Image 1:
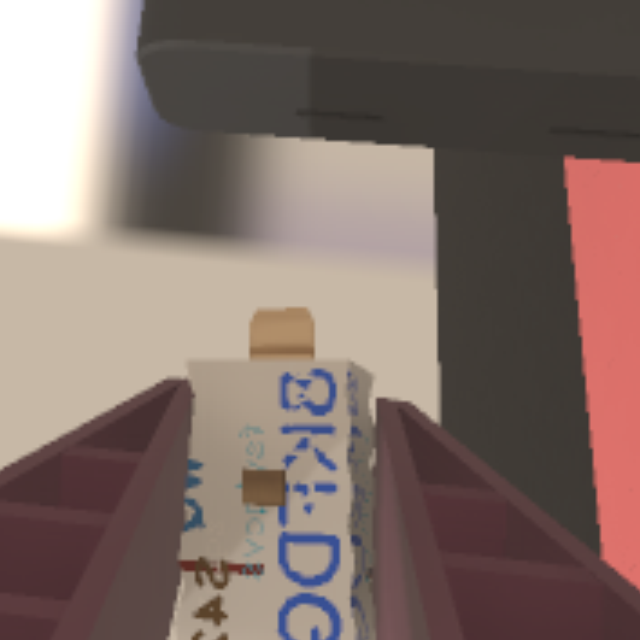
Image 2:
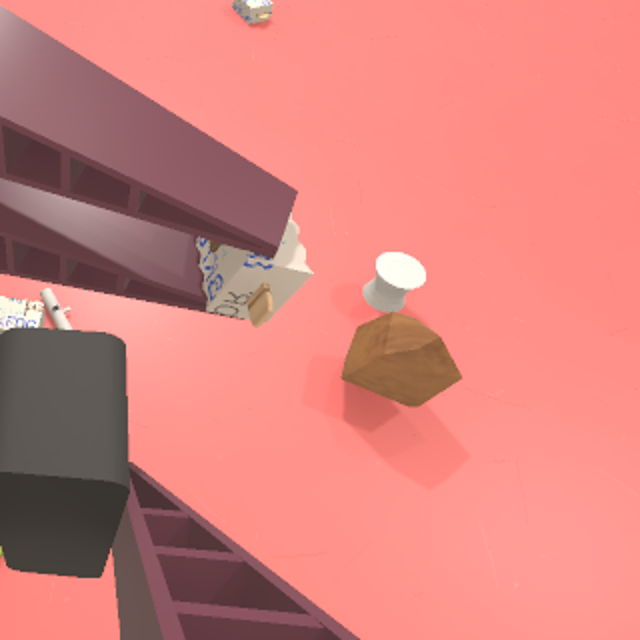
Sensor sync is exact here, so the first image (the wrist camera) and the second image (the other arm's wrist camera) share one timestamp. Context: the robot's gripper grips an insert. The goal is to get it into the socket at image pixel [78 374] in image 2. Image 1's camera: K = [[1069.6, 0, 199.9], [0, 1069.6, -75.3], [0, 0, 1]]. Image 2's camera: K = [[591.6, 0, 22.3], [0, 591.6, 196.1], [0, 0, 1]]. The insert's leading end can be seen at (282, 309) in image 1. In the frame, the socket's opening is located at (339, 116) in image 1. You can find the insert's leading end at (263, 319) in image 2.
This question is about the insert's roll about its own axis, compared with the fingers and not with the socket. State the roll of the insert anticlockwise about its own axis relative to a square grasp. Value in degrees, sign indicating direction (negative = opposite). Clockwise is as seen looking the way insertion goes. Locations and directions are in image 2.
14

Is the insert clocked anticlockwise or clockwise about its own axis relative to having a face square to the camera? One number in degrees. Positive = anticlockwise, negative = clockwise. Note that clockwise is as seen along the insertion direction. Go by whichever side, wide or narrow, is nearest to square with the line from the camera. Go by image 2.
35

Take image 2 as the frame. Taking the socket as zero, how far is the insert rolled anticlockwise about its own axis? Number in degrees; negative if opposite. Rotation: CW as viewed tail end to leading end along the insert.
14

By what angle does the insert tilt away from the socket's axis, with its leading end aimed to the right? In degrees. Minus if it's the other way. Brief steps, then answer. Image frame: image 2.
Leading end at (263, 319)
10 mm back along its center line: (253, 277)
If it were straight, that would be at (254, 275)
The difference has a component of 0.7 px to the left
At about 5.26 px/mm, that's 0.7 / 5.26 = 0.1 mm
Its tail end leans asin(0.1 / 10) = 1° that way, so its leading end points to the right
Answer: 1
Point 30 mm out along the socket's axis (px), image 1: (325, 500)
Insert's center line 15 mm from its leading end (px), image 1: (281, 458)
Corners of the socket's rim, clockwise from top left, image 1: (297, 110), (383, 116), (381, 121), (297, 115)
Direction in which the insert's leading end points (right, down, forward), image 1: [0.04, -0.88, 0.48]
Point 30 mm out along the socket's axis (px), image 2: (82, 246)
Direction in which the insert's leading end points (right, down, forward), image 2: [-0.09, 0.71, -0.70]
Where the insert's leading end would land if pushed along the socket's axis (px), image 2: (274, 375)
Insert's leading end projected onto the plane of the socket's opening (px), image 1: (288, 208)

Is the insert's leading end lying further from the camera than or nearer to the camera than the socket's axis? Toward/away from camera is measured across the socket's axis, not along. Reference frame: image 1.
Further
